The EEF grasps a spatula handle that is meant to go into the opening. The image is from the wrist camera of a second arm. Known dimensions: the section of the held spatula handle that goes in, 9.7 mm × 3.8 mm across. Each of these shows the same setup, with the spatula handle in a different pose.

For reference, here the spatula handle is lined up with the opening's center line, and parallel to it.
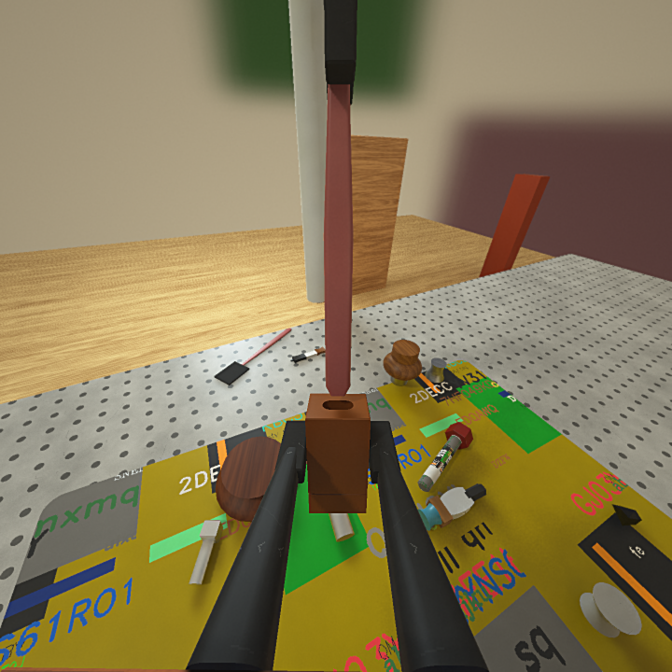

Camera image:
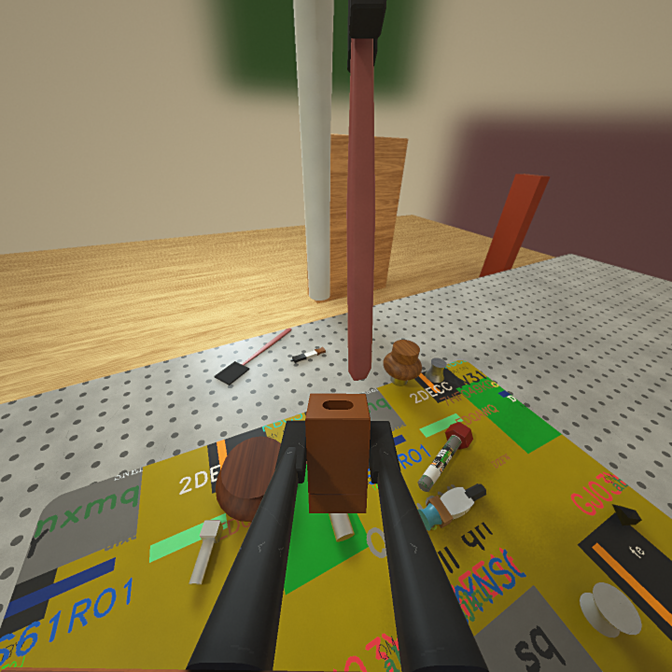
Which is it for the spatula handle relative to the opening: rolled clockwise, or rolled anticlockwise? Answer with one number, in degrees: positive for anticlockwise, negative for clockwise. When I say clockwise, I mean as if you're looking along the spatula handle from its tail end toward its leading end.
24

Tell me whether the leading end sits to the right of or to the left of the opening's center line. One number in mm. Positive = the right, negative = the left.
8.5

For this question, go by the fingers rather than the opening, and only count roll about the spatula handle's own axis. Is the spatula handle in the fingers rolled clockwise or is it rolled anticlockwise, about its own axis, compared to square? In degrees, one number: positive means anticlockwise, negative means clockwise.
24
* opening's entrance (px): [337, 404]

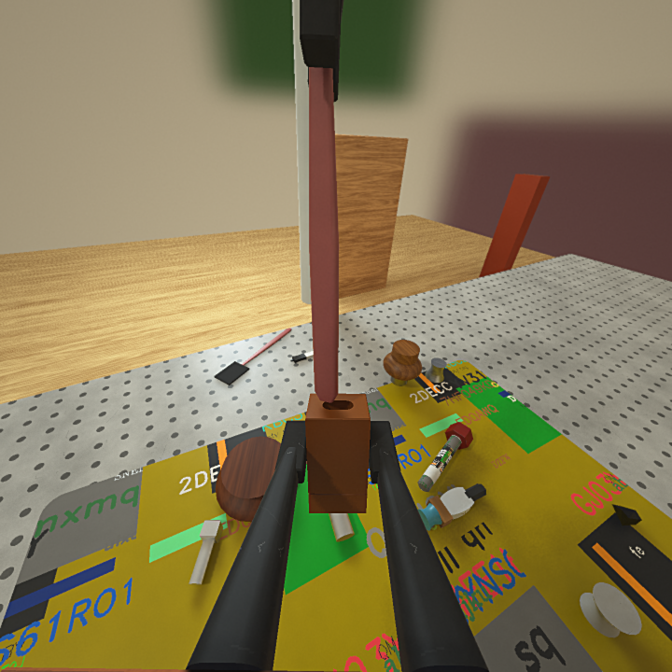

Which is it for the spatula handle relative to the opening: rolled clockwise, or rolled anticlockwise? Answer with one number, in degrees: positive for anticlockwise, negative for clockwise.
-19

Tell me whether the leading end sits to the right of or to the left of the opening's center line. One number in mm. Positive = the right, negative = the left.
-4.6

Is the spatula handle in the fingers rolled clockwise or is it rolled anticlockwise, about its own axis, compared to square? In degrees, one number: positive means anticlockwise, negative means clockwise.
-19
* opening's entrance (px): [337, 404]

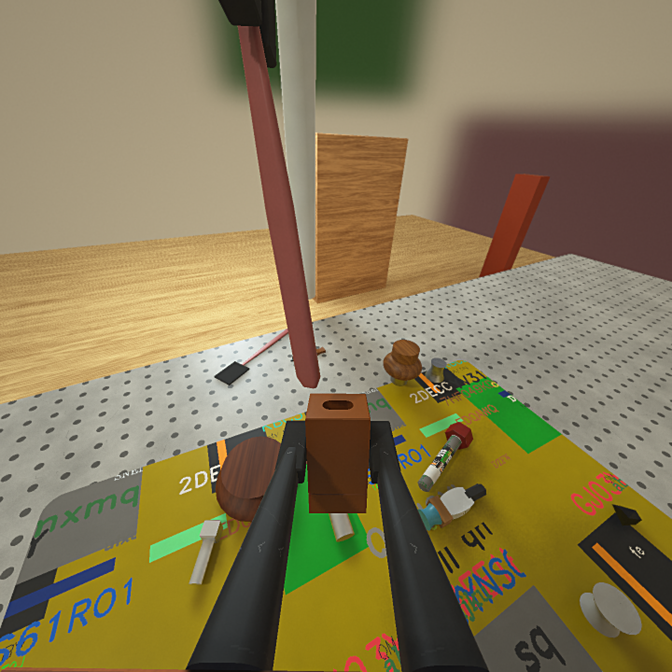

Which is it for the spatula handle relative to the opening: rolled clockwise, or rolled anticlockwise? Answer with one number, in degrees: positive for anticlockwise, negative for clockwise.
-28

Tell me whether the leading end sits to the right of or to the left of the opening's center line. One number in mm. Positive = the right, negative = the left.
-10.5
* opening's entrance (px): [337, 404]

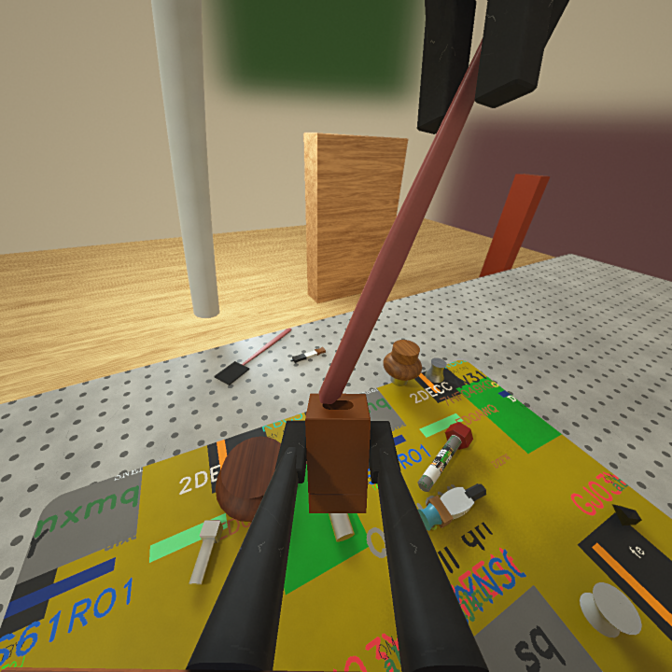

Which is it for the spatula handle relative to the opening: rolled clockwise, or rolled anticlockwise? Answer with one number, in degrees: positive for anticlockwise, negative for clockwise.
24

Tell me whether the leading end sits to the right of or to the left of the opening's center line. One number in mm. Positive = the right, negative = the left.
-4.6

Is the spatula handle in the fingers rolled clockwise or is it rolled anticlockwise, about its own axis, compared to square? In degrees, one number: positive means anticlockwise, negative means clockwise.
-2
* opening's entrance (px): [337, 404]

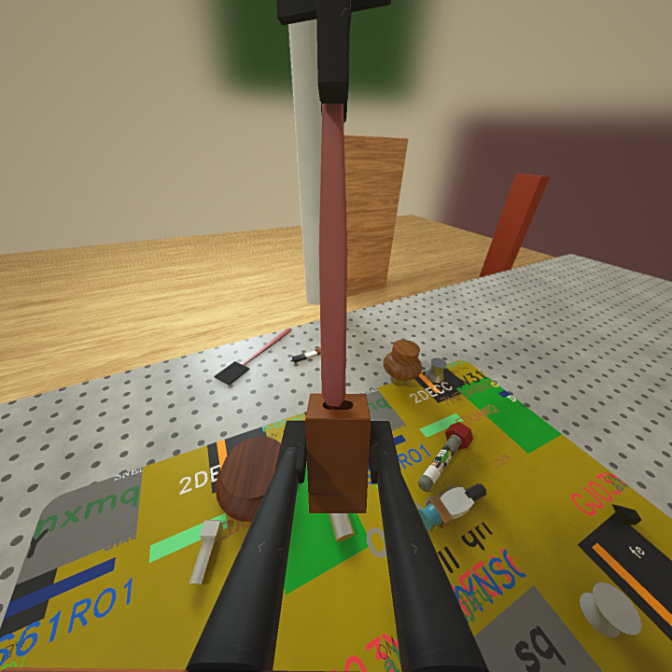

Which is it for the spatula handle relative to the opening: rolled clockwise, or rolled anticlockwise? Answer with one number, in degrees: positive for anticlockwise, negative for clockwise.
-13

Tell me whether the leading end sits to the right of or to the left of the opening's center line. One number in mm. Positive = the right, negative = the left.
-1.7

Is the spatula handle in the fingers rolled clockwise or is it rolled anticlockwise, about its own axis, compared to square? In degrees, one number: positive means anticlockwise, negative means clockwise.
-13
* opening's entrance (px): [337, 404]

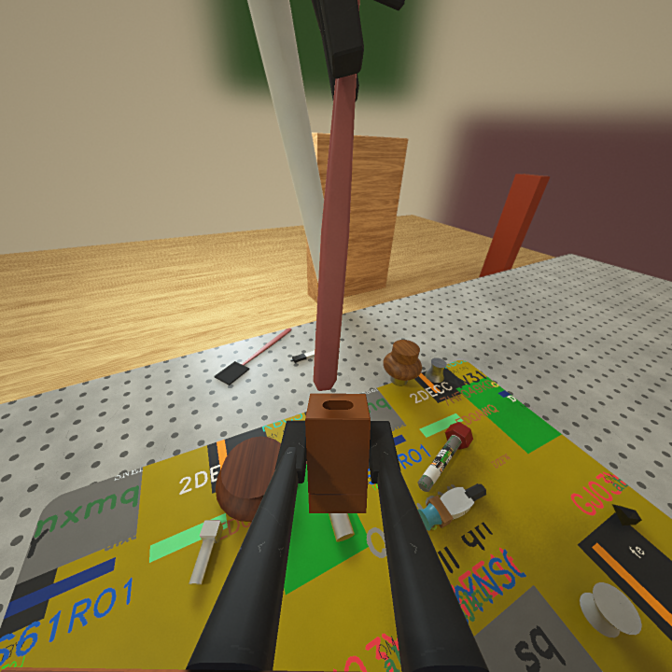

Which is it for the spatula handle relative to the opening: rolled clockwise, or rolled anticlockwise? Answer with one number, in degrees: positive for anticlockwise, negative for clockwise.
21

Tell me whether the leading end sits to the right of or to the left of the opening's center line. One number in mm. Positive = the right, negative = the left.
-5.4

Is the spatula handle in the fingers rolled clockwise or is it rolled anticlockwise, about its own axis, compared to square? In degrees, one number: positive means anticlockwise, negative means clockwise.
21
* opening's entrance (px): [337, 404]

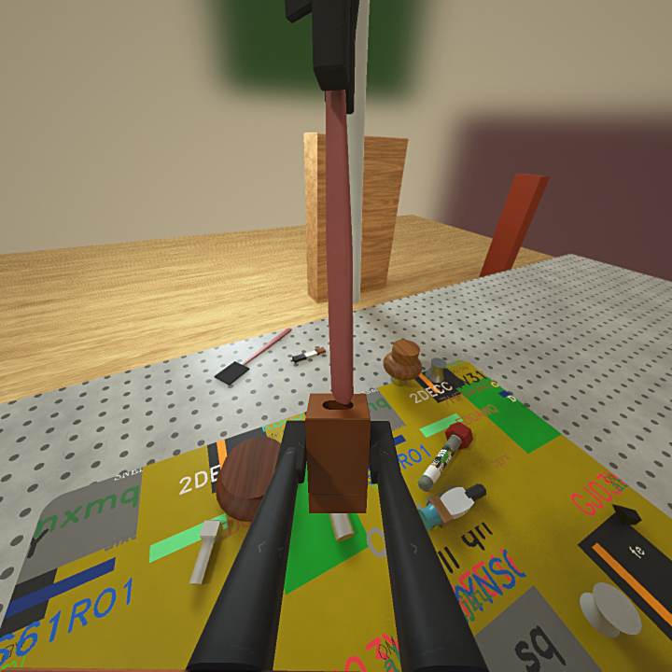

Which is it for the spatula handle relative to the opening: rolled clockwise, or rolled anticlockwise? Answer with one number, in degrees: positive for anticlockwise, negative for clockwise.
-34

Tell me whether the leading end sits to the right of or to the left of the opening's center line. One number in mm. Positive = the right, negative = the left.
1.8

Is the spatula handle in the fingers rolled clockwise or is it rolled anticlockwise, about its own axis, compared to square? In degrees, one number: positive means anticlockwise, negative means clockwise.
-26
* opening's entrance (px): [337, 404]
